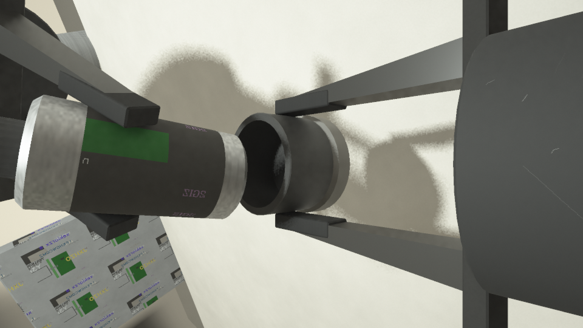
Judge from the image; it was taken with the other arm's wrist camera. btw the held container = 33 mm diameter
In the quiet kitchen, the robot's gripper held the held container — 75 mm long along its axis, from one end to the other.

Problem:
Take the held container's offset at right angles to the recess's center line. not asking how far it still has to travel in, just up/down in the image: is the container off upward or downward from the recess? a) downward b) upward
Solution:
a
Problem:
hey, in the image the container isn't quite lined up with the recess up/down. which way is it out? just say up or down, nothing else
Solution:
down
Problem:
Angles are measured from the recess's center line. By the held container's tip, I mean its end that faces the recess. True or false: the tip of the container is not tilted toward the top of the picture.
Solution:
True
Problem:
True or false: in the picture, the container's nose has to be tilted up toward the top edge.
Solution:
True
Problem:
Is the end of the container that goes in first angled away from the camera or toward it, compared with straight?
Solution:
toward
